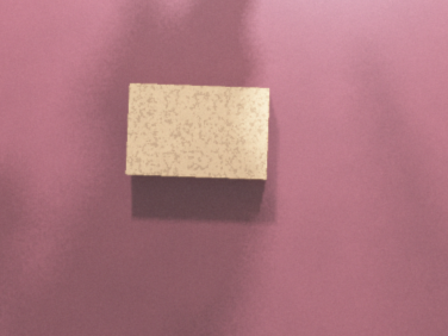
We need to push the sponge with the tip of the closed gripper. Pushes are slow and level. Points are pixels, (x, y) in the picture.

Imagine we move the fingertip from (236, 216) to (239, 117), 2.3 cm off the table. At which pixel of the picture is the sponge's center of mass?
(199, 132)

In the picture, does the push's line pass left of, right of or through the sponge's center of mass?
Right of it

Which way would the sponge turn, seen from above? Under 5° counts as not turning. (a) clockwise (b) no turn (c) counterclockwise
c
